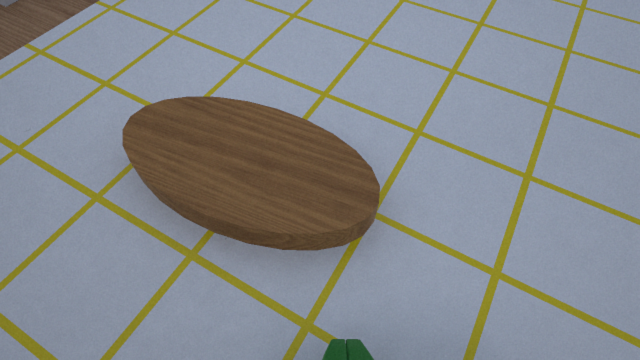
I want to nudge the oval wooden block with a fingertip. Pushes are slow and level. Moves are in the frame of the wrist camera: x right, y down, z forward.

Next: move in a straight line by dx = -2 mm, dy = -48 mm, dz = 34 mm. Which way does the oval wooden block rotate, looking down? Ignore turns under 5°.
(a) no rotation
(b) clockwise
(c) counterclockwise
c
